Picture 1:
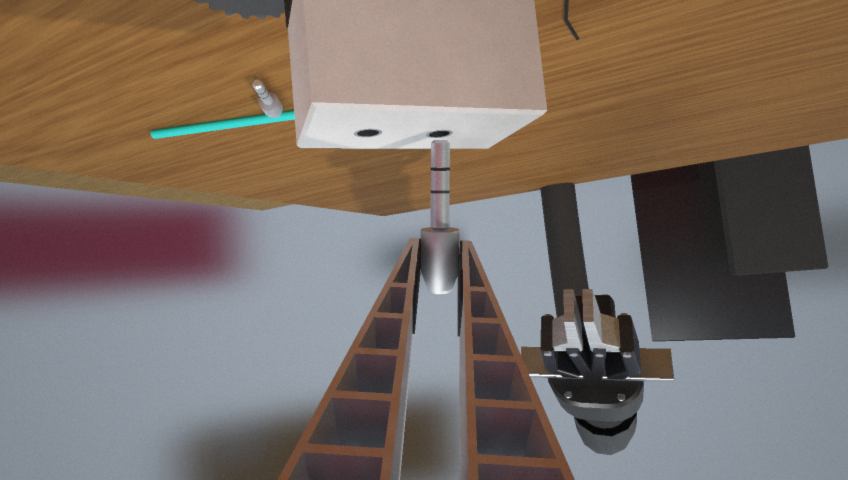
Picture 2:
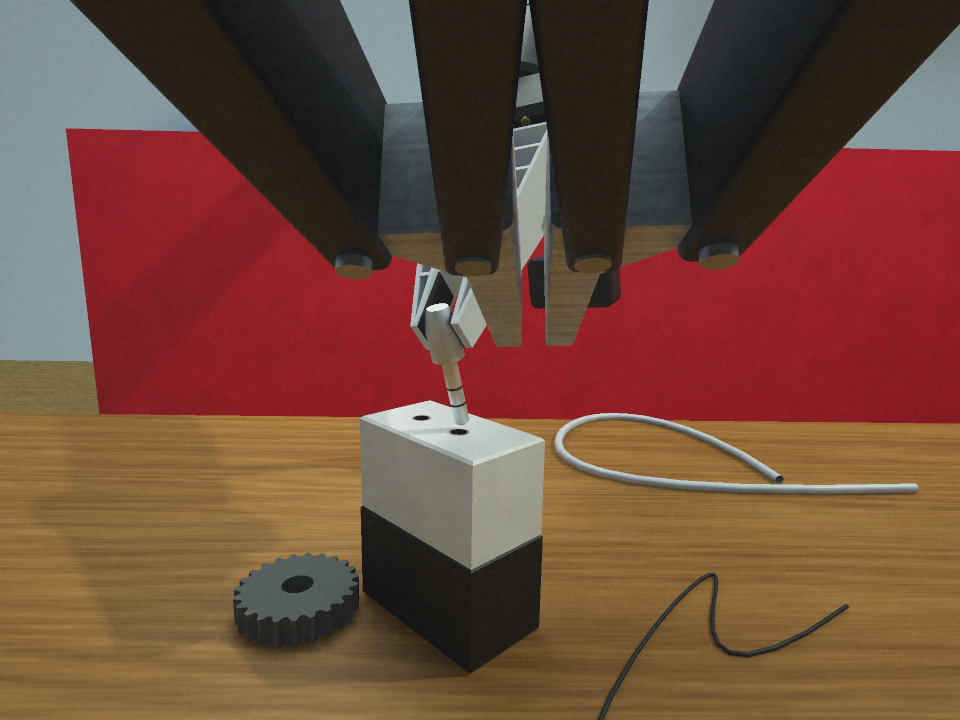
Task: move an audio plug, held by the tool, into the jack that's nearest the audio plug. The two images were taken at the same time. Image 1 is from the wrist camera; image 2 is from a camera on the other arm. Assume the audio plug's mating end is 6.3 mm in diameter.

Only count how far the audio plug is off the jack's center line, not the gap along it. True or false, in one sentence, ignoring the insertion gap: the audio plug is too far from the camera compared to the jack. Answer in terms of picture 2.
True, it is too far from the camera.

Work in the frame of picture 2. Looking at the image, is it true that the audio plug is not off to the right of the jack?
No

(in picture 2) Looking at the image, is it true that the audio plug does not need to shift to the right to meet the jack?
Yes

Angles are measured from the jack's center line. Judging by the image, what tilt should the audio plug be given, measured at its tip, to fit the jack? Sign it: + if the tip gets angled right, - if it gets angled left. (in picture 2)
-11°

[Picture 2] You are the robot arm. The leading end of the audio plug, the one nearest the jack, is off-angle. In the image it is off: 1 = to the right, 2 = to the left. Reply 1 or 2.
1

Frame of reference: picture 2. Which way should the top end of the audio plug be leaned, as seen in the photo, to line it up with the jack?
Right

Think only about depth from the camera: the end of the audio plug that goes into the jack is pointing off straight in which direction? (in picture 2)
Away from the camera

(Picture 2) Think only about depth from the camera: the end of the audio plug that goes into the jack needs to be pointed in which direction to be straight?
Toward the camera

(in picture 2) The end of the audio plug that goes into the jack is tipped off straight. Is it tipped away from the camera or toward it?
away
